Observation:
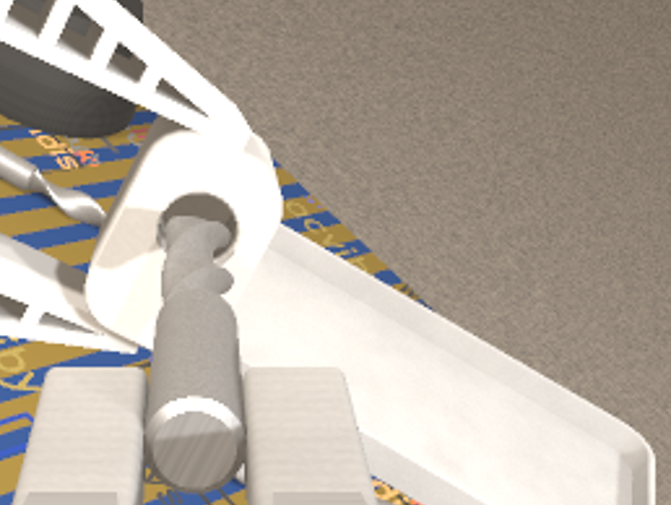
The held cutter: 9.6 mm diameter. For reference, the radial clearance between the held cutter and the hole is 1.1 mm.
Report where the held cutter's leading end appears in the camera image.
(198, 232)
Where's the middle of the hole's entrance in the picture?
(197, 232)
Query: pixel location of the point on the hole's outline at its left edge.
(158, 232)
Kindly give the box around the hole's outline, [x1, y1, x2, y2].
[158, 194, 237, 270]
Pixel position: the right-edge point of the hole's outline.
(237, 232)
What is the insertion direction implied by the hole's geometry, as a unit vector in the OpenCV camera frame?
[0.00, -0.27, 0.96]
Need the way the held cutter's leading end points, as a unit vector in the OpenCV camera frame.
[0.01, -0.26, 0.96]
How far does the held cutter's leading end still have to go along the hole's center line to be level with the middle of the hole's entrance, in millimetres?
Can't tell exactly when looking along the axis: roughly 0 to 16 mm. A side view would settle it.
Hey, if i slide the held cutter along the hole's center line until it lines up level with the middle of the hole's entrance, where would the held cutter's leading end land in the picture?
(198, 230)
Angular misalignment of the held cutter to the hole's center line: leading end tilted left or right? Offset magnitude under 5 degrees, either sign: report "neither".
neither
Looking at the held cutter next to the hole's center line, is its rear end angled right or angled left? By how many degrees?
0 degrees
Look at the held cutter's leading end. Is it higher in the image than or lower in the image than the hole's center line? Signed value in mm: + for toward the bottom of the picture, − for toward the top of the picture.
-0.3
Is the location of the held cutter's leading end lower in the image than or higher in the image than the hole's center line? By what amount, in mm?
0.3 mm higher
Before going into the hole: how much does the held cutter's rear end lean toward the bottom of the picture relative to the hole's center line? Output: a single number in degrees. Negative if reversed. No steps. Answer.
-1
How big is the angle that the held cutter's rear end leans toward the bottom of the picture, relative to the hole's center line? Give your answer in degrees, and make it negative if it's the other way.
-1
